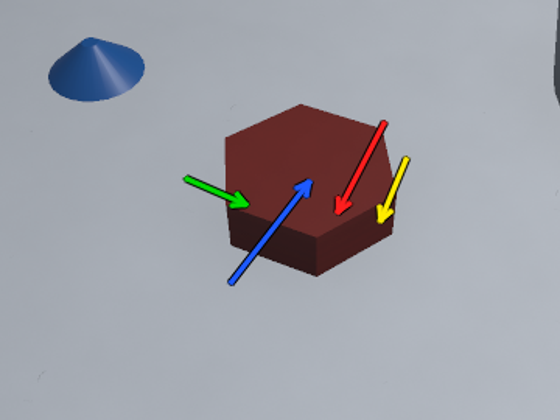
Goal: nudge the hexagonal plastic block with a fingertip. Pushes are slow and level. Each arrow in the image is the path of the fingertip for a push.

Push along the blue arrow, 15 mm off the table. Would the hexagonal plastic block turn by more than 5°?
No

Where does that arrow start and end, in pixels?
From [231, 282] to [309, 182]
